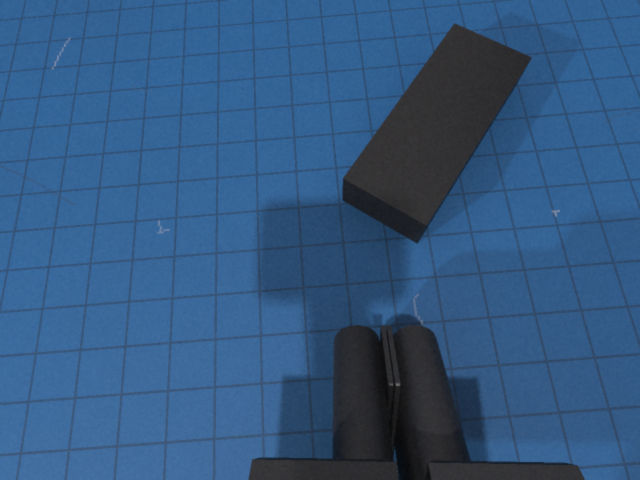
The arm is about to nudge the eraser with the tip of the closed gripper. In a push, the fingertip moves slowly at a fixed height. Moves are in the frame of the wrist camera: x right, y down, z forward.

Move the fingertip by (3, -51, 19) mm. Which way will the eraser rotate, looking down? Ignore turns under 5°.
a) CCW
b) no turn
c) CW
c
